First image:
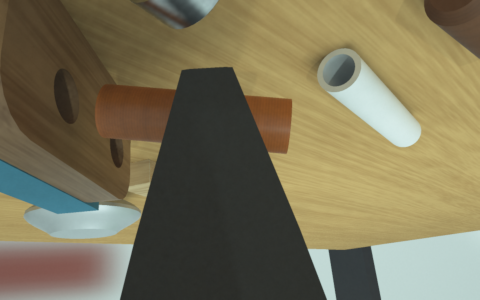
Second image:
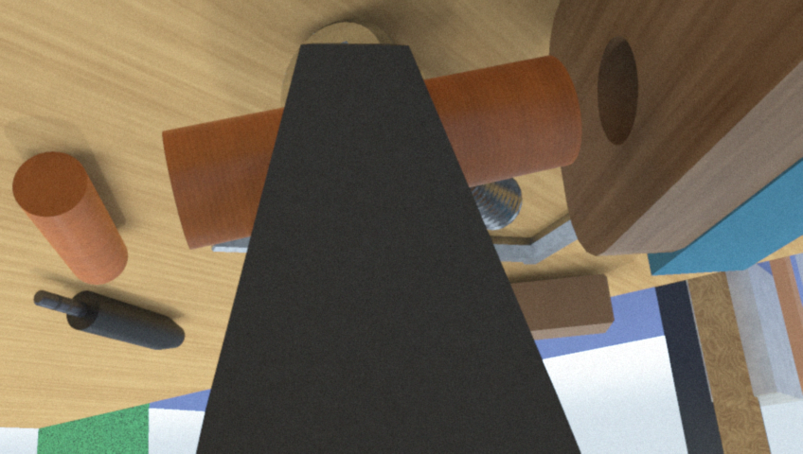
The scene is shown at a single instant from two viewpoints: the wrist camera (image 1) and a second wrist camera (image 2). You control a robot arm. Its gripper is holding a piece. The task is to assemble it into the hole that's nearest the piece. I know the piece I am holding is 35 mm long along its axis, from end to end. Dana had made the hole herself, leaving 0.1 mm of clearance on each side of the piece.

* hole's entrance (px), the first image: (67, 96)
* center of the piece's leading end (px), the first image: (106, 111)
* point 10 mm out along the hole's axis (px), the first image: (119, 92)
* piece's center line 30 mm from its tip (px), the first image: (261, 124)
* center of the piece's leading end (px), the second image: (556, 110)
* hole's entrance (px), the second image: (616, 91)
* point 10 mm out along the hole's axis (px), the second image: (516, 94)
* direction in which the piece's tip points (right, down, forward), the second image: [0.96, -0.22, 0.19]
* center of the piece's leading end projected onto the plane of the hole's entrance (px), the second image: (628, 108)
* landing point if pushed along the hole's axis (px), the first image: (71, 114)
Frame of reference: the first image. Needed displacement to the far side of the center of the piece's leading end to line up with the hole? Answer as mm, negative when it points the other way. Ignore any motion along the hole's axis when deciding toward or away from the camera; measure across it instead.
0
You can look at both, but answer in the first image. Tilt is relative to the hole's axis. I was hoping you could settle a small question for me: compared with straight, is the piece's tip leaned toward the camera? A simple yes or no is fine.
No
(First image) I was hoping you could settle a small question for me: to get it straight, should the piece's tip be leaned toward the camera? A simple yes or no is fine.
Yes
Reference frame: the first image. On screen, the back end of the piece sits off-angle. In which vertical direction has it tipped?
Down
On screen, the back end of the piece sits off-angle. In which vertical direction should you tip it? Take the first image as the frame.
Up
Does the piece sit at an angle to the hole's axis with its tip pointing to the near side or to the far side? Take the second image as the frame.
far side
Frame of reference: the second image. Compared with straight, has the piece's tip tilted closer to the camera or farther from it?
Farther from the camera.
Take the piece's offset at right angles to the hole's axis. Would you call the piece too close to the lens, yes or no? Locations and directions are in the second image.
Yes
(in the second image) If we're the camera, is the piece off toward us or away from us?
toward us
